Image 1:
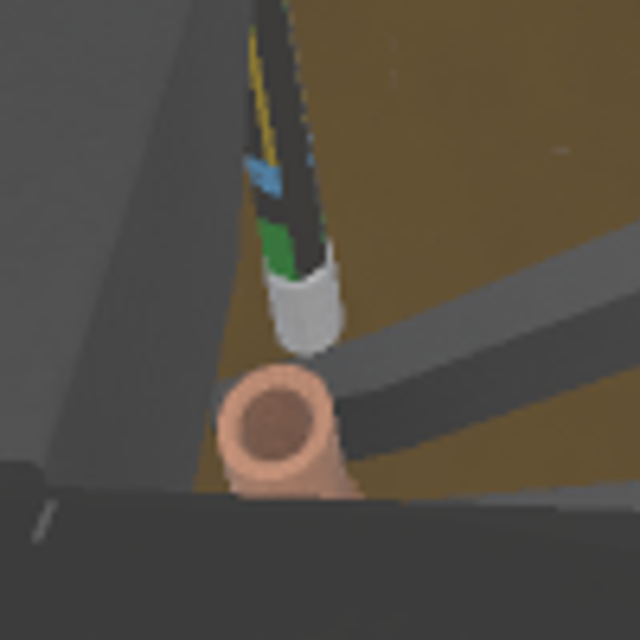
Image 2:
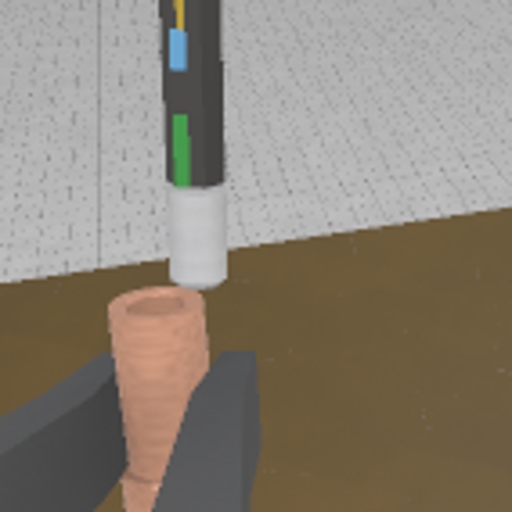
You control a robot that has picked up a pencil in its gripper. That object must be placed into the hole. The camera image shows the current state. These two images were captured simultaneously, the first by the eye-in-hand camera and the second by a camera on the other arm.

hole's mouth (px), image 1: (275, 421)
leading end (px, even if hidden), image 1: (310, 327)
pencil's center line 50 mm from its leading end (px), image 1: (262, 52)
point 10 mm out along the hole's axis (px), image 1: (265, 378)
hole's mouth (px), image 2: (155, 302)
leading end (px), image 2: (199, 281)
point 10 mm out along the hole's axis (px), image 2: (147, 239)
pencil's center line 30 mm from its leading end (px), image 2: (192, 72)
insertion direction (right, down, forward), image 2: [0.02, 0.93, 0.36]
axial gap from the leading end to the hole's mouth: 5.0 mm
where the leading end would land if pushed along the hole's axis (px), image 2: (202, 314)
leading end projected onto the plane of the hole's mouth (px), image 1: (314, 349)
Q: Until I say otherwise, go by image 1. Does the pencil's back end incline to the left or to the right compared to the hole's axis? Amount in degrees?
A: right, 1°
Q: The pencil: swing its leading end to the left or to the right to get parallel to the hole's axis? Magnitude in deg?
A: right, 1°
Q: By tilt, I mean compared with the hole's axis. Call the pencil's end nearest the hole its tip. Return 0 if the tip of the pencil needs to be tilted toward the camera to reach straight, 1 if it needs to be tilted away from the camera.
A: 1
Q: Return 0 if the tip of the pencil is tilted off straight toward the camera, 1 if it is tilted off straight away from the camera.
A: 0
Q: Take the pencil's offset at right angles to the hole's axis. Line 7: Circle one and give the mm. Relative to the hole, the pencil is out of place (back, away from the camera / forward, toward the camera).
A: Back, away from the camera, 7.1 mm
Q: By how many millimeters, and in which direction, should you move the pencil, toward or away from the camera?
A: 7.1 mm toward the camera
